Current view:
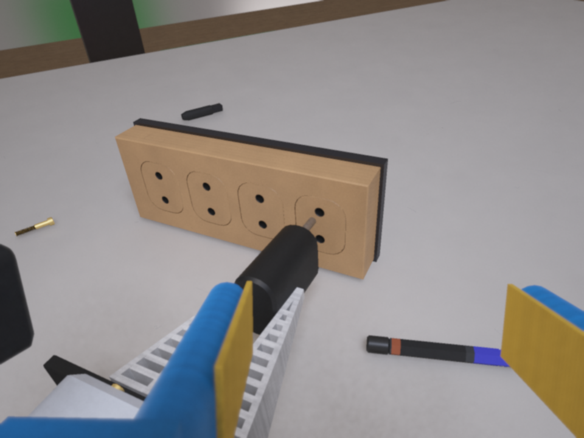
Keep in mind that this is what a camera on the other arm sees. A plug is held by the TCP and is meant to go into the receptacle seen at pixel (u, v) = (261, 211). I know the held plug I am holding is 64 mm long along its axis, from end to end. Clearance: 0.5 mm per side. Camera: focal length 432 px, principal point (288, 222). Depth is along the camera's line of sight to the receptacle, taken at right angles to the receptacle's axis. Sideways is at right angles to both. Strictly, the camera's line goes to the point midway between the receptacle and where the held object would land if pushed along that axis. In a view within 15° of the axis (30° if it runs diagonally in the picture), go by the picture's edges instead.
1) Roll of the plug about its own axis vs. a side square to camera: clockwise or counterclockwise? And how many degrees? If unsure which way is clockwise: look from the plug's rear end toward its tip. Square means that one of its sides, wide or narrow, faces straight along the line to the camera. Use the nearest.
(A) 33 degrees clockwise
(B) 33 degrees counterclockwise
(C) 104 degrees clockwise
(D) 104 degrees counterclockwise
B
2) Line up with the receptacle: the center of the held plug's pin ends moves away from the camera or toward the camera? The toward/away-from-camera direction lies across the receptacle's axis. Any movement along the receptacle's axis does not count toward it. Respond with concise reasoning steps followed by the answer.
Tip at (313, 234), receptacle at (261, 211)
Gap along the axis ≈ 9.8 mm
Pushed straight in, it lands at (320, 225)
Its miss has a component of 27.2 px toward the camera
Scale that way ≈ 1.22 px/mm
Offset = 27.2 / 1.22 = 22.3 mm
Answer: away
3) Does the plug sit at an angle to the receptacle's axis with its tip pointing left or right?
right
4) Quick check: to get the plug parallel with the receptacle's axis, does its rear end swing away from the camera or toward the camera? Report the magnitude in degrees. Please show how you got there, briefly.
Tip at (313, 234)
50 mm back along its center line: (270, 289)
If it were straight, that would be at (270, 295)
The difference has a component of 3.4 px toward the camera
At about 1.29 px/mm, that's 3.4 / 1.29 = 2.6 mm
Its rear end leans asin(2.6 / 50) = 3° that way, so its tip points away from the camera
Answer: away, 3 degrees
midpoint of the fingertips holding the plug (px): (277, 285)
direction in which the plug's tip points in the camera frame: [0.45, -0.49, 0.75]
